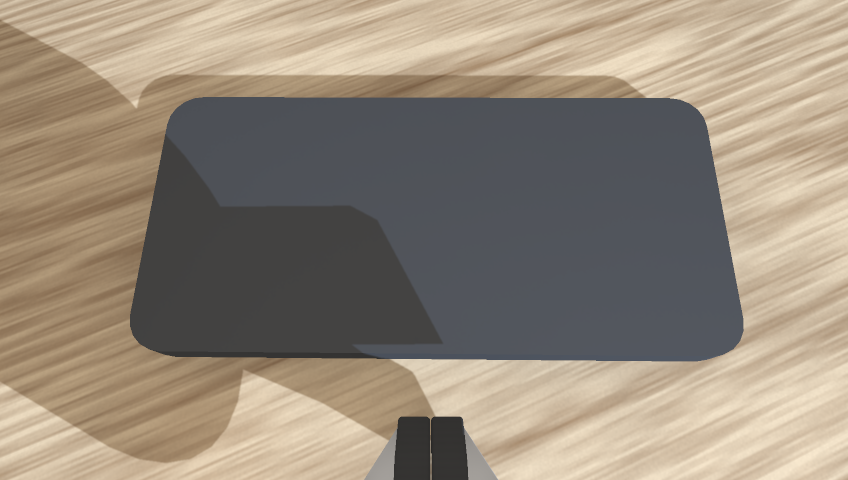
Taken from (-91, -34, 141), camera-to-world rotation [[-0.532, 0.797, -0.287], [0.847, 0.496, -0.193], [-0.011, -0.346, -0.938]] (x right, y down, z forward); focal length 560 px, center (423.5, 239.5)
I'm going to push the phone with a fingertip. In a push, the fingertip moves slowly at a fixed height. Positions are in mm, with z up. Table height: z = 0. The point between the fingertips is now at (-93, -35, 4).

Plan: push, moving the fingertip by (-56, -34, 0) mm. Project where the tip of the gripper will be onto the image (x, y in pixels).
(435, 178)

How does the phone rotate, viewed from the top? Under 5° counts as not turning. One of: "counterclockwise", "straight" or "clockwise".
straight

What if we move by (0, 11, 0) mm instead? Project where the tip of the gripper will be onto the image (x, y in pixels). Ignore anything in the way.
(473, 463)

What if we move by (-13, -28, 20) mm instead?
(353, 303)
